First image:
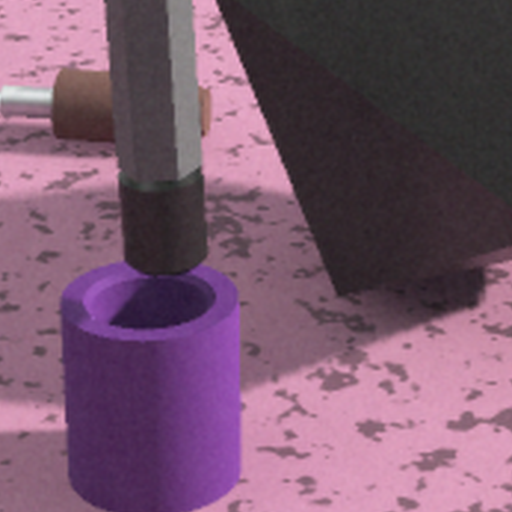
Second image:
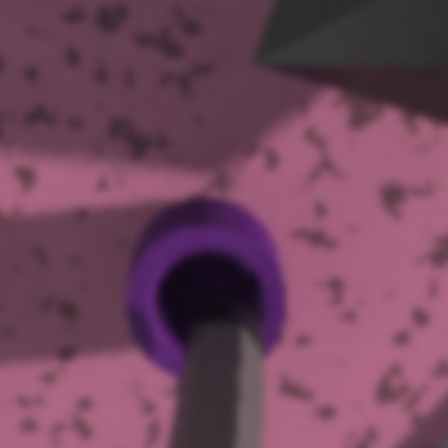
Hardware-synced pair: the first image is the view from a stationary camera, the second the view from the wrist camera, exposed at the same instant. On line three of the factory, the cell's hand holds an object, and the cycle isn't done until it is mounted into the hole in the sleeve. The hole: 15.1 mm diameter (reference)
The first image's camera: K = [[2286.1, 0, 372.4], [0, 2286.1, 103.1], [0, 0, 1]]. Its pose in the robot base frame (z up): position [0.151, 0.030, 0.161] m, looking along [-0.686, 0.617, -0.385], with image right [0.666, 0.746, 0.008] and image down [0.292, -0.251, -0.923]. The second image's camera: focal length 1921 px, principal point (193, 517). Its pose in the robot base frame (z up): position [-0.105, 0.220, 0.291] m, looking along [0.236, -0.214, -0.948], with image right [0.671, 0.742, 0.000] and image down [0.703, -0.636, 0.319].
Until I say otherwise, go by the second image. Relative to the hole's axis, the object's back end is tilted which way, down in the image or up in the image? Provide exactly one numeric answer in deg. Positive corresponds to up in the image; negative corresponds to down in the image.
1

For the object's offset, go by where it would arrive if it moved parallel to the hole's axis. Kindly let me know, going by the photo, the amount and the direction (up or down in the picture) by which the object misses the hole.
Down, 3.1 mm

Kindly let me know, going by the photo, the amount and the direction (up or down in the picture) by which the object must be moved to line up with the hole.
Up, 3.1 mm

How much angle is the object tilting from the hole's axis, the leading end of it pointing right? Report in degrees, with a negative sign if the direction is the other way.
2

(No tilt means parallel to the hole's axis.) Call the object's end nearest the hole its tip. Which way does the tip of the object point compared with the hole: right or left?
Right
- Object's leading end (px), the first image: (166, 262)
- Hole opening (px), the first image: (149, 298)
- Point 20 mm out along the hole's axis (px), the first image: (144, 154)
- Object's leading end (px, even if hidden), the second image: (225, 338)
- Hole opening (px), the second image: (206, 305)
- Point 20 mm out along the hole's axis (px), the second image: (207, 338)
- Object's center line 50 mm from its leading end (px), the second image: (216, 433)
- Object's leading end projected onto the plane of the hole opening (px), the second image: (225, 327)
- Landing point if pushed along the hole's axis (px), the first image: (168, 309)

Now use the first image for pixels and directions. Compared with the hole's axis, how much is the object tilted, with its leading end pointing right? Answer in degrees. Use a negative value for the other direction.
2

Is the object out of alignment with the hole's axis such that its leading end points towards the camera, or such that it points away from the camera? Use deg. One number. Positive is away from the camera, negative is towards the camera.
-1
